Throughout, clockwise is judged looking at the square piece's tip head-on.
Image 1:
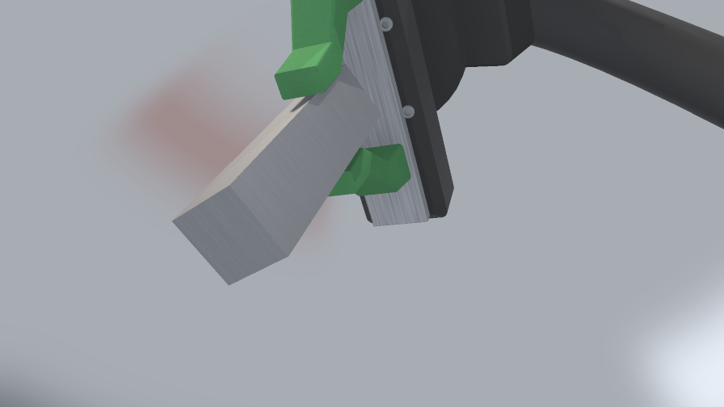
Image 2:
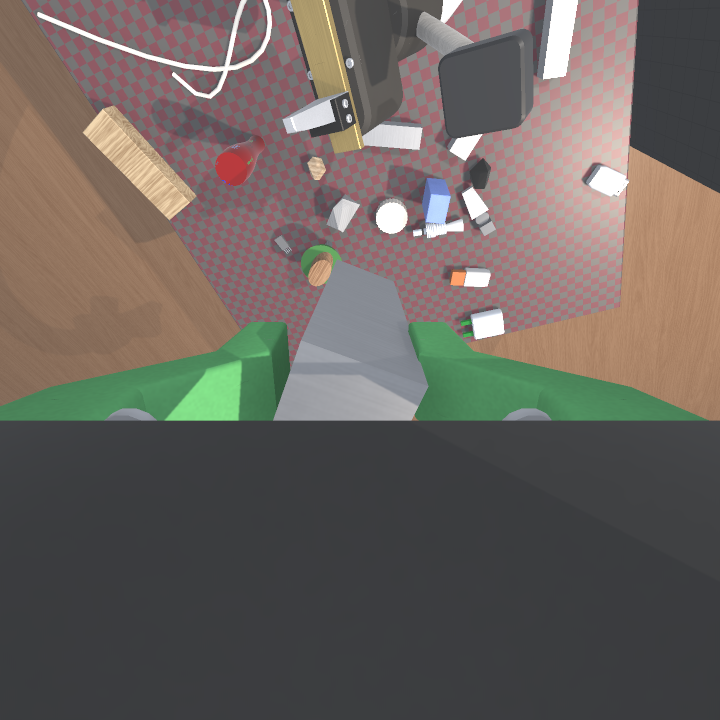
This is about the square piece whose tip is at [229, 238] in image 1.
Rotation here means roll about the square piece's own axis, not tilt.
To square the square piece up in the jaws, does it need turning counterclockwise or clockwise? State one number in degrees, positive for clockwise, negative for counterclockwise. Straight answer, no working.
+21
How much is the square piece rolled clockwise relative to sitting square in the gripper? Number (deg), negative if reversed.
-21
